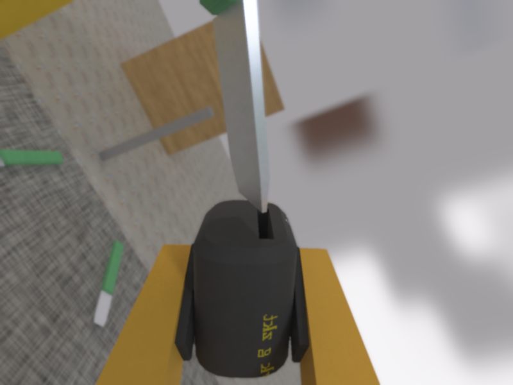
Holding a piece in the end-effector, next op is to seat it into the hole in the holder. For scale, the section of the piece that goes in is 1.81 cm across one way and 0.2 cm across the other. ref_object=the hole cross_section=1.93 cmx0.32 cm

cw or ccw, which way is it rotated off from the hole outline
ccw
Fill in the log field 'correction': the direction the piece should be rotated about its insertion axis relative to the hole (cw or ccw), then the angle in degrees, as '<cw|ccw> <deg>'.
cw 22
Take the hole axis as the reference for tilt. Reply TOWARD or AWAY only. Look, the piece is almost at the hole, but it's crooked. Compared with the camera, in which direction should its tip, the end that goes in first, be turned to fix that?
TOWARD
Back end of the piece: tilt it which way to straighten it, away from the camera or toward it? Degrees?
Away from the camera, 5°
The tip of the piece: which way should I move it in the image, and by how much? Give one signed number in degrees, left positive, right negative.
7°
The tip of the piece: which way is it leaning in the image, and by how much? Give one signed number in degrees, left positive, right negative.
-7°
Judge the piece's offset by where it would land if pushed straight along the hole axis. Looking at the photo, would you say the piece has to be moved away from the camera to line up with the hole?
Yes
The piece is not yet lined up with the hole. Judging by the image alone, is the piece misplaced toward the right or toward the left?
Toward the left
